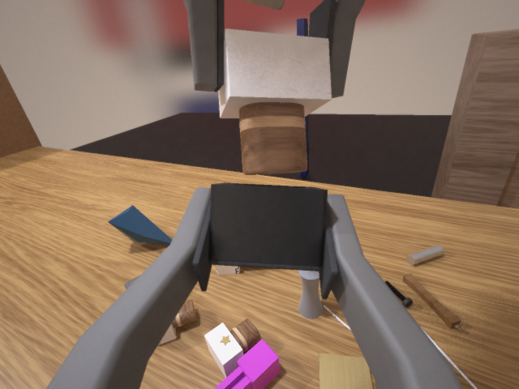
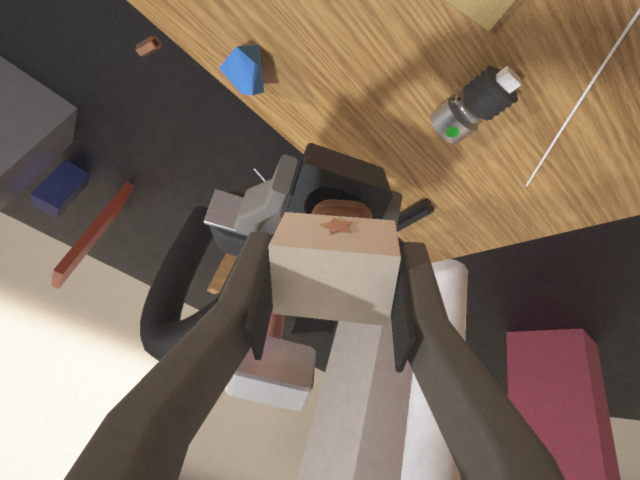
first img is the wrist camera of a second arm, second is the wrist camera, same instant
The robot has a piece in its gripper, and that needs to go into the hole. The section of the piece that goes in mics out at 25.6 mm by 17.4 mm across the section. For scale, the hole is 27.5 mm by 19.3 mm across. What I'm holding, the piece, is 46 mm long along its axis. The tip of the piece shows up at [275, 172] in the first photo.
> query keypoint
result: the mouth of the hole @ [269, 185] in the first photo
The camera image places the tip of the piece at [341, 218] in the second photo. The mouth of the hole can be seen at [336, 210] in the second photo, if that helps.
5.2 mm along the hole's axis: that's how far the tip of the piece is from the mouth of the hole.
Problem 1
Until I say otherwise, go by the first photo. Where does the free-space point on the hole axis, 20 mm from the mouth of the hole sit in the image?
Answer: [271, 134]
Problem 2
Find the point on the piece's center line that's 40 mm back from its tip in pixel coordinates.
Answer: [269, 69]
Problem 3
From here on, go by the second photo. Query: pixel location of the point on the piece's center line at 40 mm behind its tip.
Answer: [333, 275]
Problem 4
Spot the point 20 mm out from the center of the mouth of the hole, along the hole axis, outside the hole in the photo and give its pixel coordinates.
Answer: [337, 236]
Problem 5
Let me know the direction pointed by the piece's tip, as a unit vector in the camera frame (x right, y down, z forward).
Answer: [0.13, -0.51, 0.85]
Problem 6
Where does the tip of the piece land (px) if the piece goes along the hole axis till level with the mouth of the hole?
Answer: [341, 212]
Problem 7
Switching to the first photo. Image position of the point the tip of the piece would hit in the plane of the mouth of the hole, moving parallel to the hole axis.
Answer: [274, 186]
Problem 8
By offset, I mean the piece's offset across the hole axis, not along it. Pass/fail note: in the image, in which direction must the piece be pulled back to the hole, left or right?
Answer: Left
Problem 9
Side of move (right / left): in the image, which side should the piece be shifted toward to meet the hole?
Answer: Left
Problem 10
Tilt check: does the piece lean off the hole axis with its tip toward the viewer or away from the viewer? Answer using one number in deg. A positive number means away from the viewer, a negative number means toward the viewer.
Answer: -2
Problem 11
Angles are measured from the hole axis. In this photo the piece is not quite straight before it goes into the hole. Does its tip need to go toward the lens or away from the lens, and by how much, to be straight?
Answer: Away from the lens, 2°
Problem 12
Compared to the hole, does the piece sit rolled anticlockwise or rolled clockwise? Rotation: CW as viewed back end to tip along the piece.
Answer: anticlockwise
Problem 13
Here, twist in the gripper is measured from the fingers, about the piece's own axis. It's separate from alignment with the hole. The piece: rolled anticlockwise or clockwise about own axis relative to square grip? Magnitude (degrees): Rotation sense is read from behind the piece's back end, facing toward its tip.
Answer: 0 degrees
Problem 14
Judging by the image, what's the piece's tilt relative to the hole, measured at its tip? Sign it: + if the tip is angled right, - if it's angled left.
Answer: 6°
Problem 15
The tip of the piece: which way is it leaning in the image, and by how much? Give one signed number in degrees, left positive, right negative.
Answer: -6°
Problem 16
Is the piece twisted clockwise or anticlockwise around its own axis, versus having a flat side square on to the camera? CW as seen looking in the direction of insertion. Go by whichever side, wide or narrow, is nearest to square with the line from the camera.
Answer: anticlockwise
